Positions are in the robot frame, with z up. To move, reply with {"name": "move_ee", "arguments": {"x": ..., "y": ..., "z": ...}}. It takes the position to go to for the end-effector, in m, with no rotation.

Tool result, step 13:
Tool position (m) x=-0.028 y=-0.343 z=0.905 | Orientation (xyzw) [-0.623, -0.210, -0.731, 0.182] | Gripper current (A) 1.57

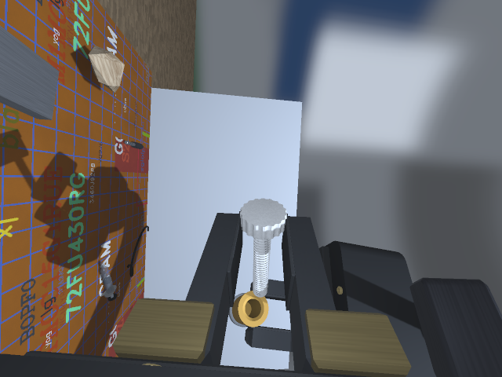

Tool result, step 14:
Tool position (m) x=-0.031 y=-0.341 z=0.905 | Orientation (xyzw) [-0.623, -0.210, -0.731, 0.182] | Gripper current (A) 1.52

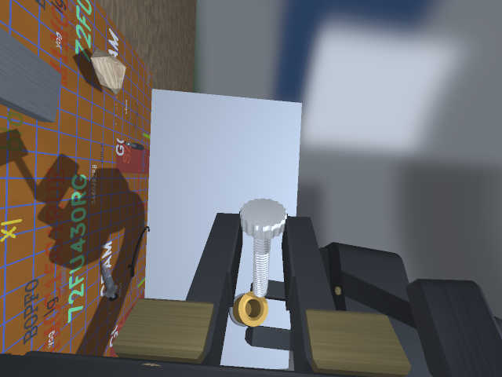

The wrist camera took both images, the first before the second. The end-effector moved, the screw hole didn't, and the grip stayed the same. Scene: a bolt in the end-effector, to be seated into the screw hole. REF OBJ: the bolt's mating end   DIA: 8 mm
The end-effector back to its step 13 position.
{"name": "move_ee", "arguments": {"x": -0.028, "y": -0.343, "z": 0.905}}
